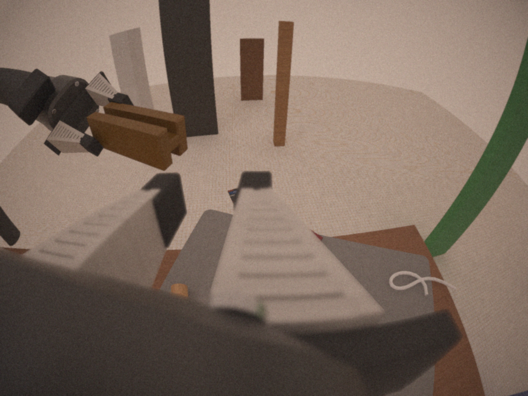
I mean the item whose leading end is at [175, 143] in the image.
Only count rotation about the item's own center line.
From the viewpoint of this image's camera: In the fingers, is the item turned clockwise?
yes
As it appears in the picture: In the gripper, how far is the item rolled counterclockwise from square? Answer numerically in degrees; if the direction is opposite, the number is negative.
-23
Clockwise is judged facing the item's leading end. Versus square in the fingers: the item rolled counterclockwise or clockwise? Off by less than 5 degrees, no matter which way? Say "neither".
clockwise
